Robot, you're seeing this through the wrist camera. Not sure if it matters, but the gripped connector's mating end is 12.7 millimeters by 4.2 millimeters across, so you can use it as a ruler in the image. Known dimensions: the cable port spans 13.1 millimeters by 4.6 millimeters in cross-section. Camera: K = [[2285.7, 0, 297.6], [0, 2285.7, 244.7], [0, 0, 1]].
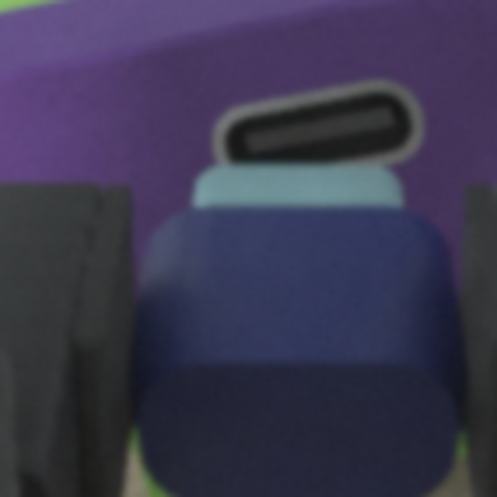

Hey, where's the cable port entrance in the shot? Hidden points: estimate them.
(317,134)
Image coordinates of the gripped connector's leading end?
(298,195)
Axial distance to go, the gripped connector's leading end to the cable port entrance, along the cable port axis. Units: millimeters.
13 mm
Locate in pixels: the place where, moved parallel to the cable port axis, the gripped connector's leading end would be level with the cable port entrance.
(328,117)
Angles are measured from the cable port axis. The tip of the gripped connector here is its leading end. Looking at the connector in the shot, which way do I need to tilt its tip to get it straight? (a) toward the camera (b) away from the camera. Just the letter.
a
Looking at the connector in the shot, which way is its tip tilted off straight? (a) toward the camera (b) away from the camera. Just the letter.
b
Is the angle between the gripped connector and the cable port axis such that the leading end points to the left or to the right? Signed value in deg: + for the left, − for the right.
8
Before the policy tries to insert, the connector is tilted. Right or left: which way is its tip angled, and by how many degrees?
Left, 8 degrees
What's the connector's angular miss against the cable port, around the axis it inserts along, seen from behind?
15 degrees clockwise
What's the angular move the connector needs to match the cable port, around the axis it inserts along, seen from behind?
15 degrees counterclockwise
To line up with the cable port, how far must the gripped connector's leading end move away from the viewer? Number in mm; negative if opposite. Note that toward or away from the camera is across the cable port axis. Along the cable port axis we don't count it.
1
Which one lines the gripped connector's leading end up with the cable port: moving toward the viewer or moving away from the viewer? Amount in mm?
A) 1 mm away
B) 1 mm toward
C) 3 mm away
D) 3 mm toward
A
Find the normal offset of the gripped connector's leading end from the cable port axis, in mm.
1 mm
